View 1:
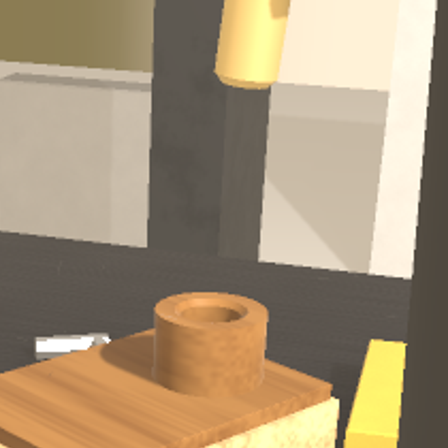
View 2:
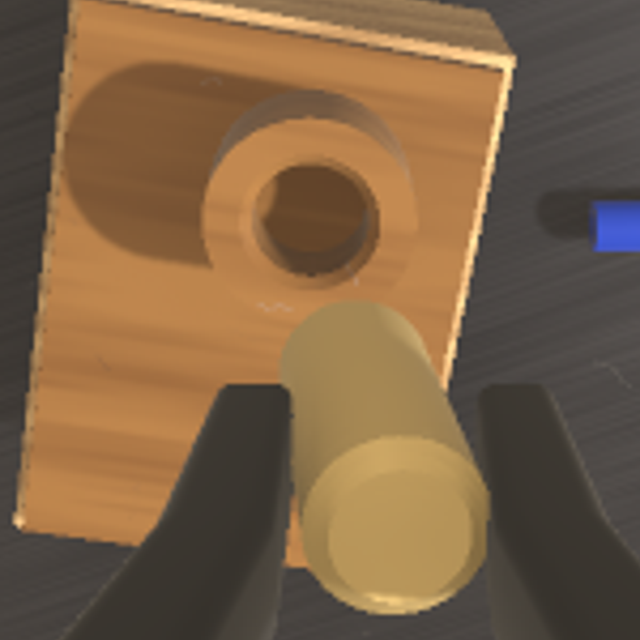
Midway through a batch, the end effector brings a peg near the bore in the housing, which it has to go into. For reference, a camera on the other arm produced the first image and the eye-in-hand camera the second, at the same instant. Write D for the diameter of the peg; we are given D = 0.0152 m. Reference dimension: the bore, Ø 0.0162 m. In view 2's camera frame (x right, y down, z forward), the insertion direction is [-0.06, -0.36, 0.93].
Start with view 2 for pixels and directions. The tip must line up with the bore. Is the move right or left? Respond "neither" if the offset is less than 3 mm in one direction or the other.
Left
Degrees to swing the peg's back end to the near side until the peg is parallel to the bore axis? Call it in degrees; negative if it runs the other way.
-3
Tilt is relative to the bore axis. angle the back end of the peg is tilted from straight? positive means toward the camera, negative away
+3°
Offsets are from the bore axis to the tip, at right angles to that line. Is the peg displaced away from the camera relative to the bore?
No
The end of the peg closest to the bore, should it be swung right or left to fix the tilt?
It should be swung right.
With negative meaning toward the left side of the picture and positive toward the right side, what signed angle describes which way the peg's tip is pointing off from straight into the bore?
-4°
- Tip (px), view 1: x=244, y=84
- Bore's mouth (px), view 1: x=211, y=310
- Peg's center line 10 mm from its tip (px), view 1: x=251, y=40
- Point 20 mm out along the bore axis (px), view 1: x=215, y=234
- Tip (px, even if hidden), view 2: x=351, y=365
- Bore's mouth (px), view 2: x=310, y=224
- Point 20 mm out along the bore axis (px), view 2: x=308, y=269
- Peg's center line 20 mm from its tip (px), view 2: x=371, y=435
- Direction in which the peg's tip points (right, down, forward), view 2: [-0.14, -0.30, 0.94]
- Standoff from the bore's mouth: 57 mm
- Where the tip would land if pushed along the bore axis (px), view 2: x=345, y=210
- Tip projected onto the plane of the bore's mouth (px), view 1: x=230, y=312
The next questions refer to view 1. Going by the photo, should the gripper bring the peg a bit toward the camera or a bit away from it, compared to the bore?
A bit away from the camera, 1 mm.
